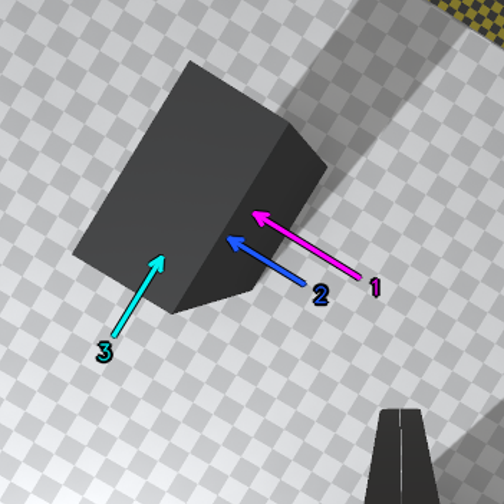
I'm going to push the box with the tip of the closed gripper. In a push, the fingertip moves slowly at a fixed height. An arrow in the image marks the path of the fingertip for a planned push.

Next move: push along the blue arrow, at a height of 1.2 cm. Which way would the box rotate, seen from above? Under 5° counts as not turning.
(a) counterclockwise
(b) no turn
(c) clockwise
c
